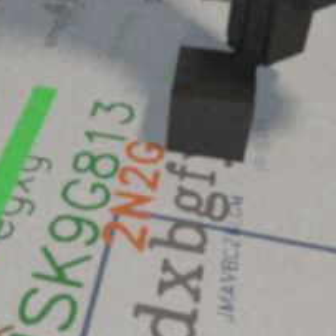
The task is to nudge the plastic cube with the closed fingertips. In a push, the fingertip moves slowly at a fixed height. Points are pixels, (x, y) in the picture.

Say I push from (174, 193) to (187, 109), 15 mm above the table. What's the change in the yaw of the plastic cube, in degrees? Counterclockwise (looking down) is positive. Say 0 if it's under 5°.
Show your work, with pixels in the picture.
In the picture, it goes mostly up.
The center of mass is at (211, 103). Projected to the push's height, it's at (212, 93).
The push's line passes left of the center of mass.
Pushing up, left of the center of mass, turns it clockwise.
Answer: -45
